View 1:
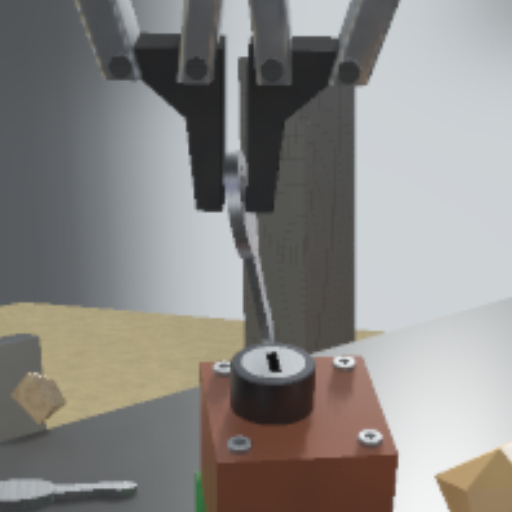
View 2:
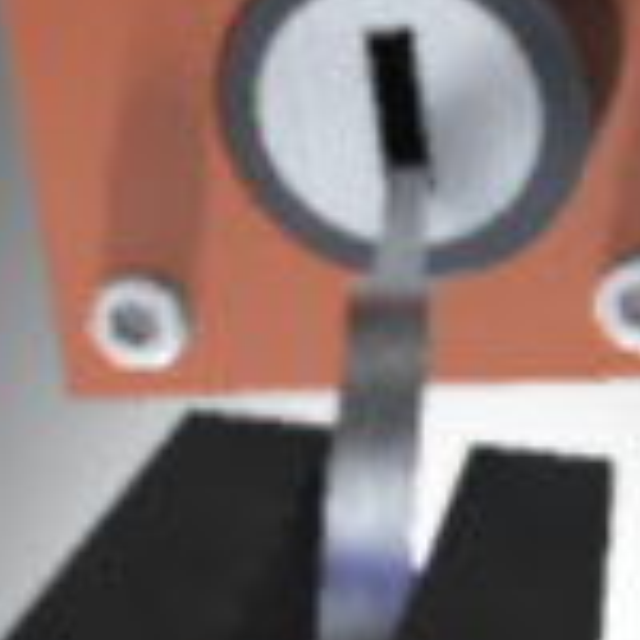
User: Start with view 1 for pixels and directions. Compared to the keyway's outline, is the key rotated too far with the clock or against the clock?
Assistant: with

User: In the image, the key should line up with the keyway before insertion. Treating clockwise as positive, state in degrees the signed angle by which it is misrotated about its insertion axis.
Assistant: +10°

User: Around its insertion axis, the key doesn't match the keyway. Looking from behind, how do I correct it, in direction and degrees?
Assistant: Counter-clockwise by 10°

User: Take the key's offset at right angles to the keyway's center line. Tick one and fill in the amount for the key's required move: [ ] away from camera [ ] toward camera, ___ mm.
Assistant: Toward camera, 5.3 mm

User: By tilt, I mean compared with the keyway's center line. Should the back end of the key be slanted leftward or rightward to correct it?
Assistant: It should be slanted rightward.

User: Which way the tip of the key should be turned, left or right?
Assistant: It should be turned to the left.

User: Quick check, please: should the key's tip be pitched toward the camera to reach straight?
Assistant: Yes

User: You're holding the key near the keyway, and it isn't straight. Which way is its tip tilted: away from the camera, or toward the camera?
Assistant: away

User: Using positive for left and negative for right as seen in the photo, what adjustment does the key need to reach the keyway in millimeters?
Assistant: -1.0 mm

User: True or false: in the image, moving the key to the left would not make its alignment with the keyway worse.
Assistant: False
